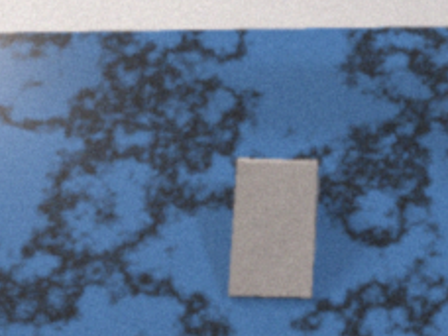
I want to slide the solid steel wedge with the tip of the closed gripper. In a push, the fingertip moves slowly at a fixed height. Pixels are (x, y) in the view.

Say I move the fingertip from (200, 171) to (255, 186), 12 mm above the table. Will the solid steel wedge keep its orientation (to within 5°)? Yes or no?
No
